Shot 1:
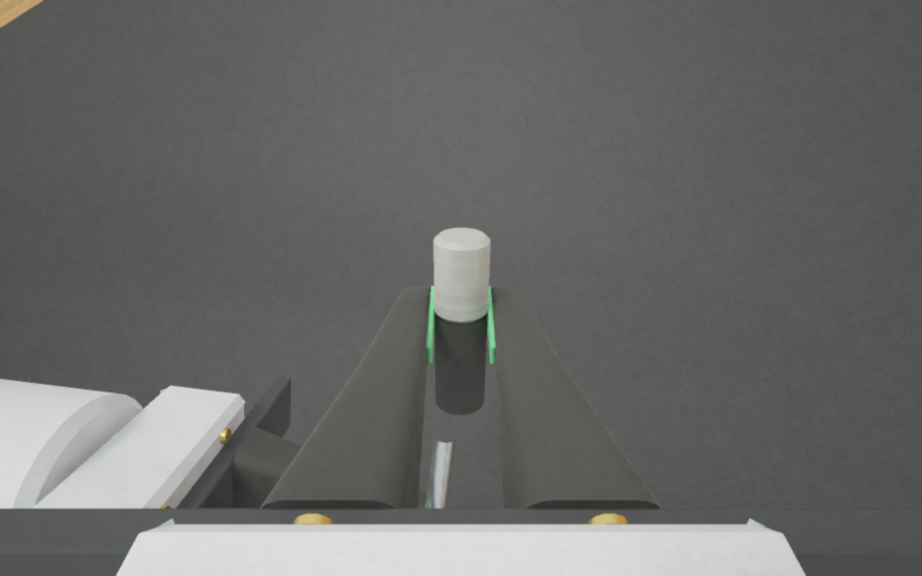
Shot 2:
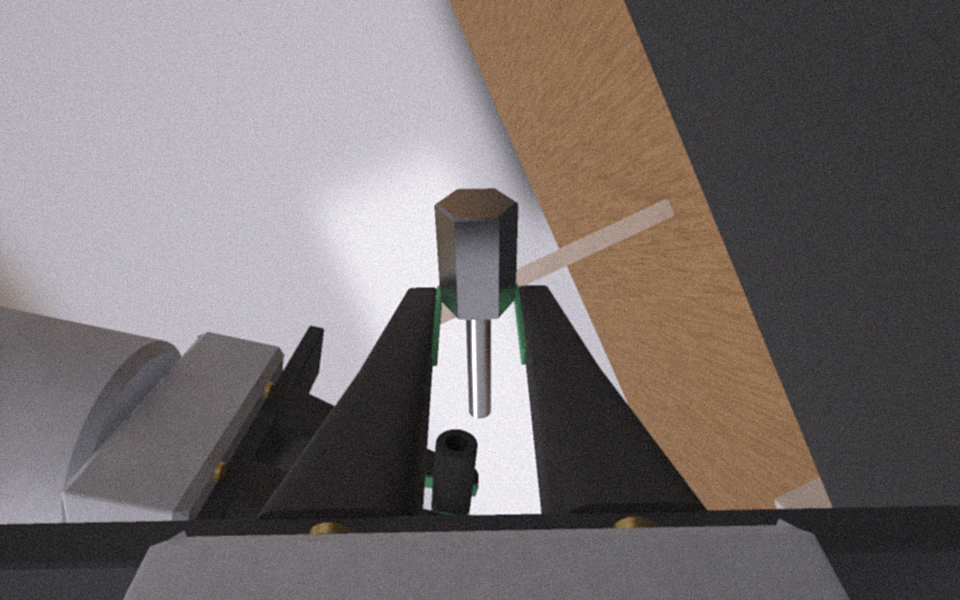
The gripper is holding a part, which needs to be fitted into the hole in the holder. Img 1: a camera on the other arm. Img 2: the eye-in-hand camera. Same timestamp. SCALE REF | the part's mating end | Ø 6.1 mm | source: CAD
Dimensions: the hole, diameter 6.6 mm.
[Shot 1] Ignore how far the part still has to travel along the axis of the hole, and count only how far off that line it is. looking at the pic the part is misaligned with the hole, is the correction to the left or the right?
to the right
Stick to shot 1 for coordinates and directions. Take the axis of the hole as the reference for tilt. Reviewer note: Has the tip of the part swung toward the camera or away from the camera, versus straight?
The tip has swung 6° away from the camera.
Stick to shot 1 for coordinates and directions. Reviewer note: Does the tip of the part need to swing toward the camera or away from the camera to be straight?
The tip needs to swing 6° toward the camera.
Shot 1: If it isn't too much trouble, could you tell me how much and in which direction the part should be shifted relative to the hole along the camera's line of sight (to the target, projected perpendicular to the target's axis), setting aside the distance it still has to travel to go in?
5.3 mm toward the camera
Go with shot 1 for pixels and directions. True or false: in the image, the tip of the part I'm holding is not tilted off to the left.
True
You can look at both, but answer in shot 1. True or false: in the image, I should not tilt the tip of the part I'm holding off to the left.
False
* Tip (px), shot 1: (444, 435)
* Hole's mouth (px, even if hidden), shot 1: (459, 400)
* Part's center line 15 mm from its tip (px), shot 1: (439, 481)
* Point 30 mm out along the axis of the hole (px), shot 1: (458, 491)
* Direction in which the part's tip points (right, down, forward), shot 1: [0.11, -0.94, -0.33]
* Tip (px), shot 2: (480, 410)
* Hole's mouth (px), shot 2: (456, 442)
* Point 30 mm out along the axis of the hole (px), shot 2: (465, 354)
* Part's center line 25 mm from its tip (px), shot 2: (478, 335)
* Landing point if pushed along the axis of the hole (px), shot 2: (474, 453)
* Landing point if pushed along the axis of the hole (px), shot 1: (444, 387)
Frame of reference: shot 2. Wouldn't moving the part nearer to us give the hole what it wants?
No
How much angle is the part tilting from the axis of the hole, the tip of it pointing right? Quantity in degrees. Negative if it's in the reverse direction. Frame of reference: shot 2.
6
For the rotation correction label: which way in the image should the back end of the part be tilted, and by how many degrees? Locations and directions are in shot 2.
Right, 6°
